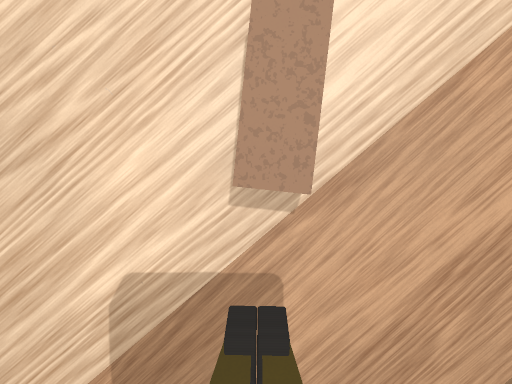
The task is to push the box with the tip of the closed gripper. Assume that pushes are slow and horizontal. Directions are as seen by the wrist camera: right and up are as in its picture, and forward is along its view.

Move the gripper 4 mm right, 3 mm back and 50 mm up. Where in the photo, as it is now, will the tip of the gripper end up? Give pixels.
[267, 180]

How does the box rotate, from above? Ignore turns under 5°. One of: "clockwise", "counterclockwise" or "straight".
straight
